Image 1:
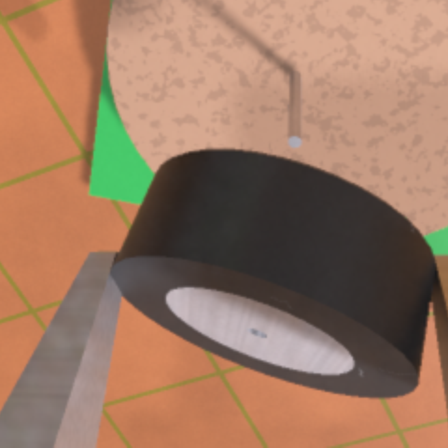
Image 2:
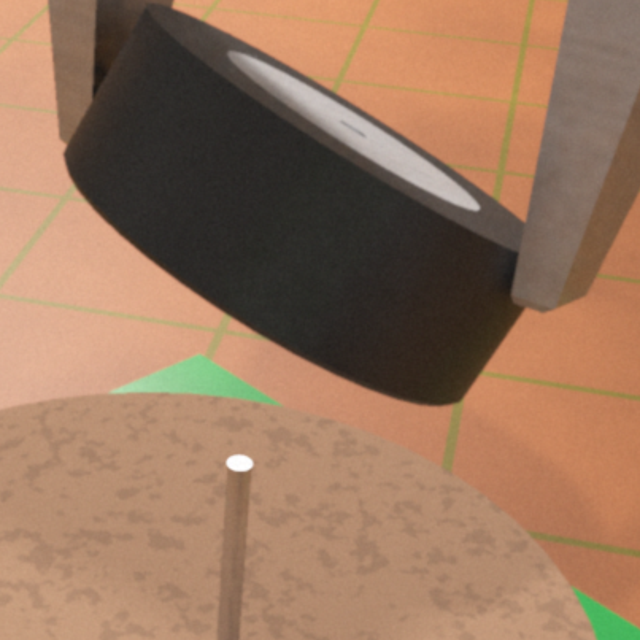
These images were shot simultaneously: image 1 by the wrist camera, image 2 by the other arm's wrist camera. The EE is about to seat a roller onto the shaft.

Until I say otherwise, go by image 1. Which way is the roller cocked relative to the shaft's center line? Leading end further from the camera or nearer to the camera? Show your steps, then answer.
If it were straight, the roller would be seen about 40° from end-on
It's seen about 68° from end-on
Its rear end leans 68 - 40 = 28° further from the camera, so its leading end points nearer to the camera
Final answer: nearer
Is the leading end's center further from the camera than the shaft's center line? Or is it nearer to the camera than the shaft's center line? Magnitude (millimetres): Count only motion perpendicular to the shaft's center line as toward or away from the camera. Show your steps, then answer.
Image 1: leading end at (289, 227), shaft at (294, 142)
Image 2: leading end at (264, 272), shaft at (239, 463)
Let g be the gap along the axis, d the offset away from image 1's camera, and s the offset to the right in image 1
s ≈ -0.9 mm
In image 1 it looks 15.4 mm out along the axis: 0.55 g + 0.84 d = 15.4
In image 2 it looks 21.9 mm out along the axis: 0.82 g + 0.48 d + 0.32 s = 21.9
Solving: g = 26.5 mm, d = 1.0 mm
Final answer: further, 1.0 mm
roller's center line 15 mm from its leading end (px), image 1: (264, 308)
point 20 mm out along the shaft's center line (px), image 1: (294, 199)
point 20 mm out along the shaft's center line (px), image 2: (249, 323)
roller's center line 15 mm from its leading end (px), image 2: (334, 161)
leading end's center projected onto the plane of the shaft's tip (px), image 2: (250, 462)
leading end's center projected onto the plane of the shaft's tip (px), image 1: (290, 145)
